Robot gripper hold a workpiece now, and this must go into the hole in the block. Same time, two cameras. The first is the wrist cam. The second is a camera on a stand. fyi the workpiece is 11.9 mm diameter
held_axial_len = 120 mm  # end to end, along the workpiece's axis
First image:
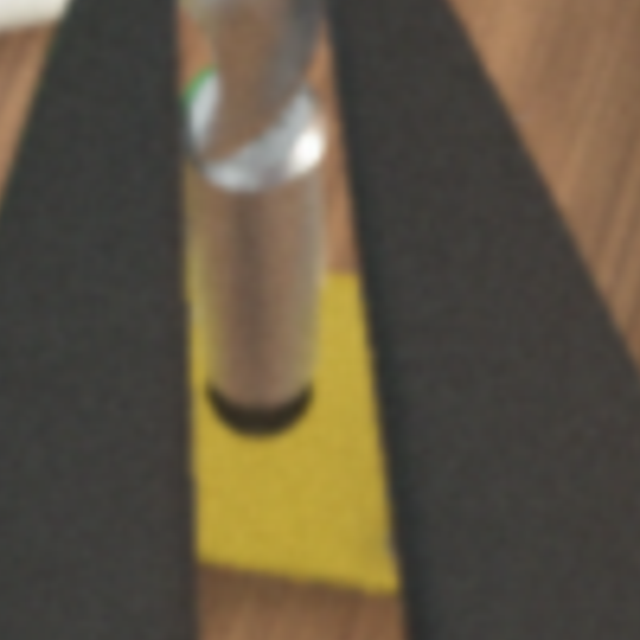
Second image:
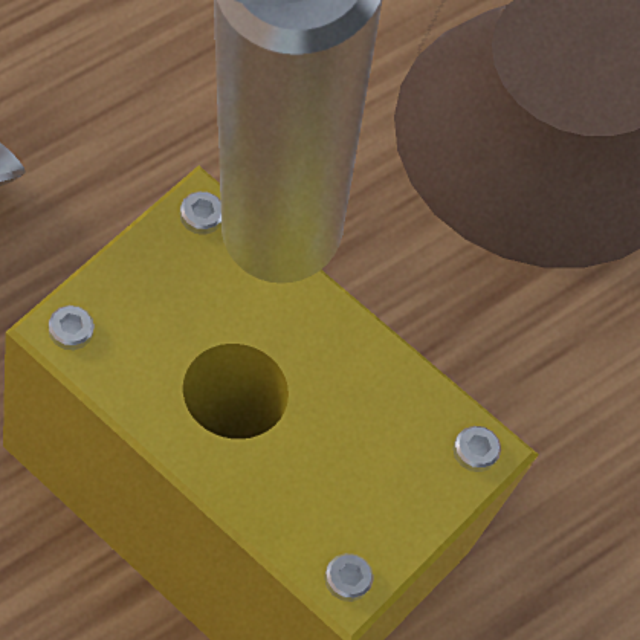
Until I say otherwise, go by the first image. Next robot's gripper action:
Swing the workpiece's top 15° toward the bottom of the picture, pivoting on its lower end. Then slide it straight in.
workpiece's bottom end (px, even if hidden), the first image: x=259, y=353
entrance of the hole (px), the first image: x=259, y=383
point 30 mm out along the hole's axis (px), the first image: x=257, y=358
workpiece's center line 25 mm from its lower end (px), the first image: x=256, y=255
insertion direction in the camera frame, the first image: [0.06, 0.29, 0.95]
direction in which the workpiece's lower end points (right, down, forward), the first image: [0.06, 0.53, 0.85]
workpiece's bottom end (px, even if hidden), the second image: x=282, y=228
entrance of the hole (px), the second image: x=235, y=390
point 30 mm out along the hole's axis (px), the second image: x=274, y=260
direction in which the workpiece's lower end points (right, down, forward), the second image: [0.09, 0.16, 0.98]
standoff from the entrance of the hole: 35.7 mm
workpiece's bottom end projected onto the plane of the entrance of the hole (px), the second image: x=234, y=389
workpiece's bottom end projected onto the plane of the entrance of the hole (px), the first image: x=261, y=383
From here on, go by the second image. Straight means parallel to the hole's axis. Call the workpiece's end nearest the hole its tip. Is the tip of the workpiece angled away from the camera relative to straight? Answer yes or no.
yes
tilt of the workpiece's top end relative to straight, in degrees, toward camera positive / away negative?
+14°
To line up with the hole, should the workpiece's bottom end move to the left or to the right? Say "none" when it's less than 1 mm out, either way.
none
